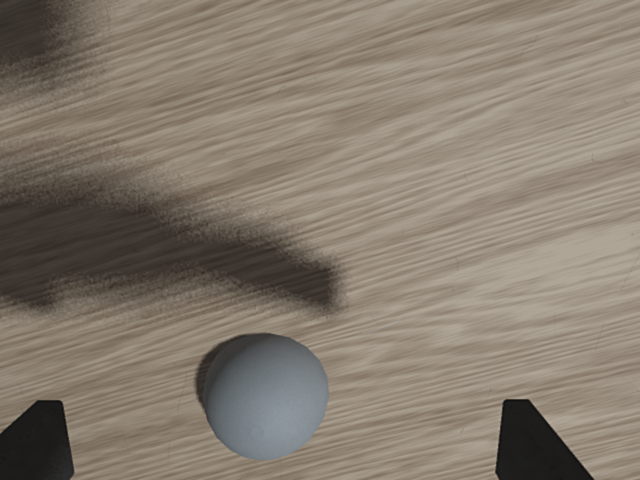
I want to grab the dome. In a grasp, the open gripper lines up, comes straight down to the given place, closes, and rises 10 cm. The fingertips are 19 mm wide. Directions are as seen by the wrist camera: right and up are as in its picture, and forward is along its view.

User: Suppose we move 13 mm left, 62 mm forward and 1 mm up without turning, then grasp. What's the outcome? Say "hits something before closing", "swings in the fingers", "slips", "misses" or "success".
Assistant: slips
